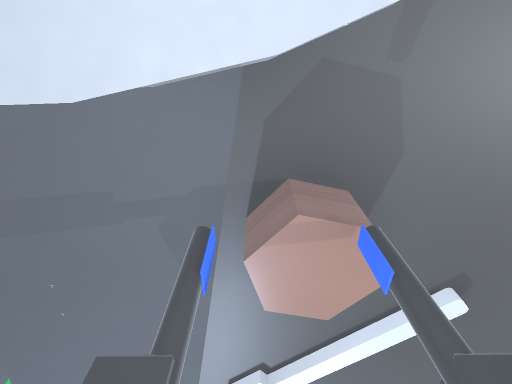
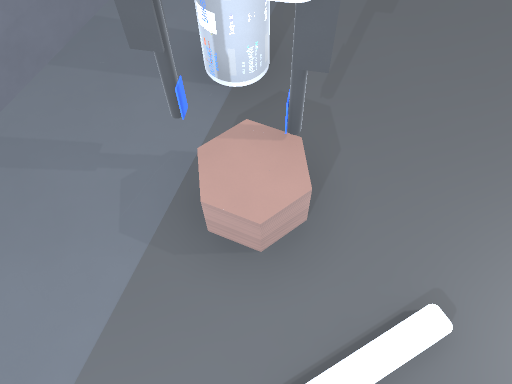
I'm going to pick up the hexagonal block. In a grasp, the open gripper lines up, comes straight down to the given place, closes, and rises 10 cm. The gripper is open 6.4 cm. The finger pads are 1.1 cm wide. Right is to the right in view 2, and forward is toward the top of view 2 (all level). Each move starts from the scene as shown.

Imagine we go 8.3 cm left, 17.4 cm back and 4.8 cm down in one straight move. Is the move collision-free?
No.

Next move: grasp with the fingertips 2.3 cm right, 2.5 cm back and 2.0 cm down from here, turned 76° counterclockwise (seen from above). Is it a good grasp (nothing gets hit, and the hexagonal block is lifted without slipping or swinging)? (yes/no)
no
